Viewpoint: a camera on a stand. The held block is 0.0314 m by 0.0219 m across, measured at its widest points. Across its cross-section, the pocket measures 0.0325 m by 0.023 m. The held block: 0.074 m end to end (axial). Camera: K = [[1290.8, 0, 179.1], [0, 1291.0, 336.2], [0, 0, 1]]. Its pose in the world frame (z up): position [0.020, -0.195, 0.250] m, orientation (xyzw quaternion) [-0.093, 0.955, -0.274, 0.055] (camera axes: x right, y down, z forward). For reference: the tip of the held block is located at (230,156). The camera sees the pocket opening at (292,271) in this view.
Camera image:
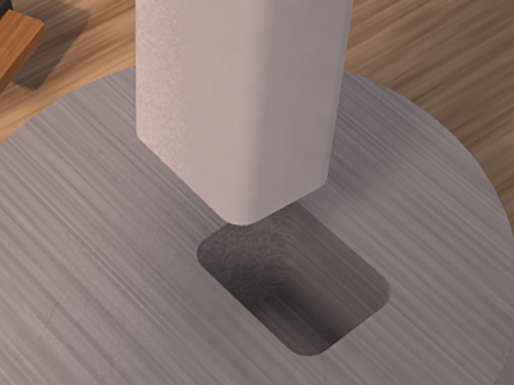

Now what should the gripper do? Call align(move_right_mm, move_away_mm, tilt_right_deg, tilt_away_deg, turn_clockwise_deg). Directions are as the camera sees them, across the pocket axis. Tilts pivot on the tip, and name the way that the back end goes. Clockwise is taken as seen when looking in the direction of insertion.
align(11.0, -12.3, -4, -7, -3)
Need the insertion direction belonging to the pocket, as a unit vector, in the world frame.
[0.00, 0.00, -1.00]
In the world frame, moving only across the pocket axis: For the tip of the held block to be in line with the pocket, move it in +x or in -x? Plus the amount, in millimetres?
-x, 13.0 mm
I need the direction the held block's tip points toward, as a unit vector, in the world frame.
[0.05, 0.12, -0.99]
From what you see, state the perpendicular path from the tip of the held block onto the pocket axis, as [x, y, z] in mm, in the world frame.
[-13.0, 10.1, 0.0]
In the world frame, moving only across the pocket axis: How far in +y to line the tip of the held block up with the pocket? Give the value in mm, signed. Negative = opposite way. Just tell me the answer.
10.1
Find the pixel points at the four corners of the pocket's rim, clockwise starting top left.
(186,251), (279,186), (401,292), (306,365)
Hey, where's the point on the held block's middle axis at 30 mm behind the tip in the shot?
(239,15)
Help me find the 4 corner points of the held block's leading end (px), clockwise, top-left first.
(134,131), (223,88), (328,181), (237,230)
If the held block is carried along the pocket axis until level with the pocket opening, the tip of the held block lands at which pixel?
(232,218)
